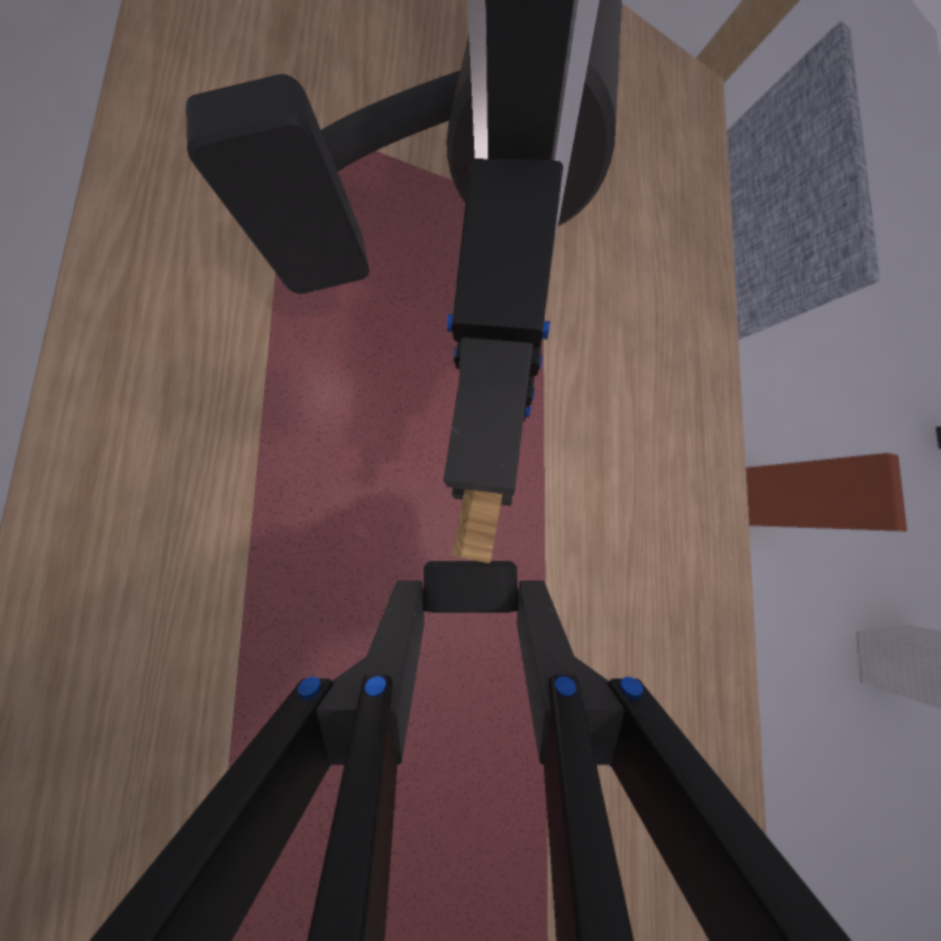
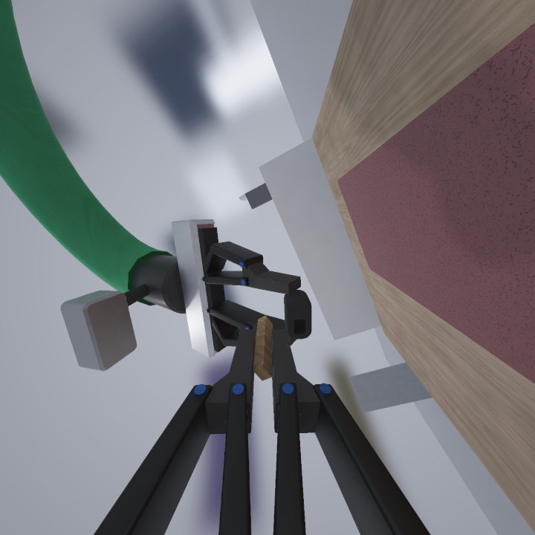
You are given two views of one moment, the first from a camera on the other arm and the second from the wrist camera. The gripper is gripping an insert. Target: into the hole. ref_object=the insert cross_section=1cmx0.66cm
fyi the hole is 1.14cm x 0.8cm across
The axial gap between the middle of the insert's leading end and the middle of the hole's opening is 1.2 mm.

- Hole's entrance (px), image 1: (486, 561)
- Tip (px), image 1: (470, 559)
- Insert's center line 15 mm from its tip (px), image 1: (480, 509)
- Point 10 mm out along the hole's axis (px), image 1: (486, 533)
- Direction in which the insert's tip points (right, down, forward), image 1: [-0.19, 0.96, -0.20]
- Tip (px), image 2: (265, 322)
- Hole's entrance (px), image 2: (299, 326)
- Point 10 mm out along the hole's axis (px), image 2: (301, 334)
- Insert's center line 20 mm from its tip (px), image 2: (264, 343)
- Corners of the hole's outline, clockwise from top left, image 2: (294, 319), (305, 319), (305, 333), (294, 334)
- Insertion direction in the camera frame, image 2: [0.02, -0.23, 0.97]
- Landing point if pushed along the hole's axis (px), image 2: (265, 321)
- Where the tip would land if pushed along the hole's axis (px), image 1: (470, 563)

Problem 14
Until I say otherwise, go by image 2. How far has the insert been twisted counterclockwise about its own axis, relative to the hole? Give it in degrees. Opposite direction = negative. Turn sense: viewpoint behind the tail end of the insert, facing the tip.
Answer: 28

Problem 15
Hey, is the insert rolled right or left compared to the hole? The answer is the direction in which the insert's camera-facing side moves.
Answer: Left

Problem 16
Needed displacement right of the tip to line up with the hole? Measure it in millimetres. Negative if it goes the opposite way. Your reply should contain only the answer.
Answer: 24

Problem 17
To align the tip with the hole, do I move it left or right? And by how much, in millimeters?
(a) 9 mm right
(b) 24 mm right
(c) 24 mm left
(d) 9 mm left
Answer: b

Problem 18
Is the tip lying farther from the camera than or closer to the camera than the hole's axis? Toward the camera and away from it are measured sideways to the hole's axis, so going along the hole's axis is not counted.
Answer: Closer

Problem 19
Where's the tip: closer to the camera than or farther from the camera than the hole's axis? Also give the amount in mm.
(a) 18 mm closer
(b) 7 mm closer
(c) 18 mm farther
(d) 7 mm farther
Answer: b

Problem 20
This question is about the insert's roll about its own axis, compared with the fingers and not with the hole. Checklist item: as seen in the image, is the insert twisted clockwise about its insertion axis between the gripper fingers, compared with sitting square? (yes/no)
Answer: No

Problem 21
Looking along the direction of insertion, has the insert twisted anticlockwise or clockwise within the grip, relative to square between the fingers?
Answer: anticlockwise

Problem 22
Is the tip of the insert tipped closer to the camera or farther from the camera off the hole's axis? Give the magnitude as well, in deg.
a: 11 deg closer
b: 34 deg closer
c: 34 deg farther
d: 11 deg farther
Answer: a

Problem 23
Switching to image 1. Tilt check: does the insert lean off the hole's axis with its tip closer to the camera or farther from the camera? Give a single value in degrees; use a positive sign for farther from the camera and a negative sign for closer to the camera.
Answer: 1

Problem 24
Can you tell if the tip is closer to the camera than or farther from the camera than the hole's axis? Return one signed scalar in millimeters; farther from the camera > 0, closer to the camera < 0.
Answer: -24

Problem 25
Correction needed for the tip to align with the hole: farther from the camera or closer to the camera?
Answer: Farther
